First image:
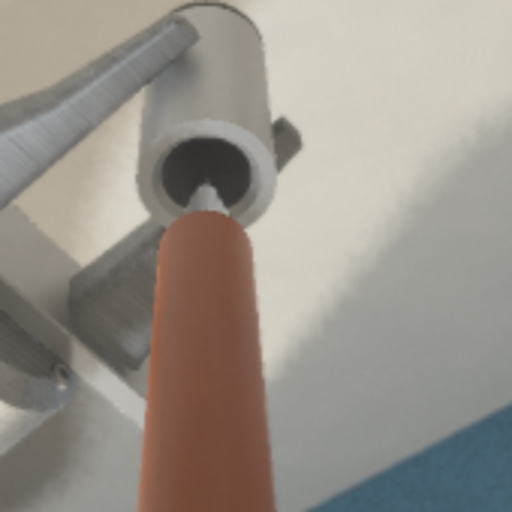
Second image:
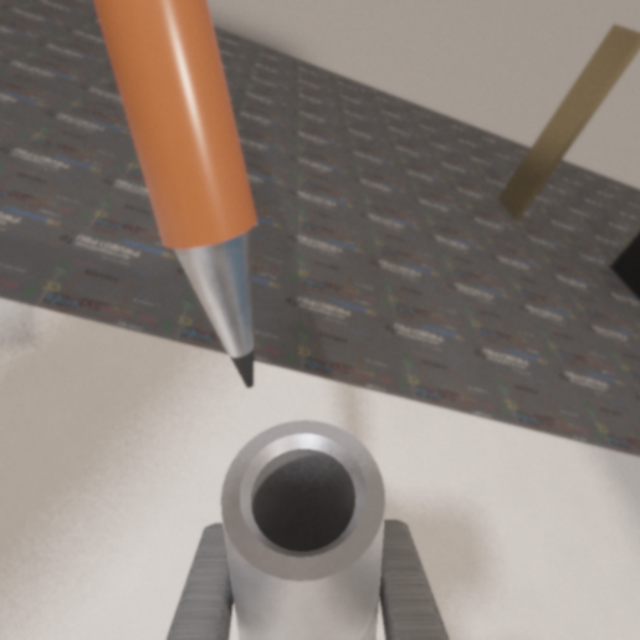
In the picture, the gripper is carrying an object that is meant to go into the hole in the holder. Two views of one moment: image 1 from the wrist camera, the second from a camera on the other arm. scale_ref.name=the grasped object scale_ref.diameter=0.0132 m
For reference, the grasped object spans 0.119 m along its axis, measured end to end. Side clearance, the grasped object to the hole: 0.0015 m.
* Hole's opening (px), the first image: (206, 180)
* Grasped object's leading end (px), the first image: (205, 181)
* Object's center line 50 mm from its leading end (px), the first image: (206, 347)
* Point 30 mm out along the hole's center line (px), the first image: (207, 297)
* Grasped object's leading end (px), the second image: (250, 385)
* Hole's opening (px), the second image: (303, 488)
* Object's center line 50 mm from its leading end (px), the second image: (165, 52)
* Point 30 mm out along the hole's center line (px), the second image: (297, 331)
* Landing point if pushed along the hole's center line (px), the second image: (256, 451)
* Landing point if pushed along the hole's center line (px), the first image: (205, 131)
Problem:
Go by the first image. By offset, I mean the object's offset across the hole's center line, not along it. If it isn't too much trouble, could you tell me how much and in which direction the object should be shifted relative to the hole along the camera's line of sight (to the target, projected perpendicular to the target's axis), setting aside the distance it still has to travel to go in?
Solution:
10.1 mm away from the camera
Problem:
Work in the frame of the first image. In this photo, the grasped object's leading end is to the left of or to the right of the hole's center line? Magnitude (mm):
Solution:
Left, 0.2 mm
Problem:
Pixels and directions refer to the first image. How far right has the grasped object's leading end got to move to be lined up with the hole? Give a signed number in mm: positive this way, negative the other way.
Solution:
0.2
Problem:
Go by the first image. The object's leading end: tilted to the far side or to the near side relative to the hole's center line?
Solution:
Far side
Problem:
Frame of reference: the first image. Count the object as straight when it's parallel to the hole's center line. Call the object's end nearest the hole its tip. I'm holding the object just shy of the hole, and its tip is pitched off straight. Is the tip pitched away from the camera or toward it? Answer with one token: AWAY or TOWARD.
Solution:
AWAY
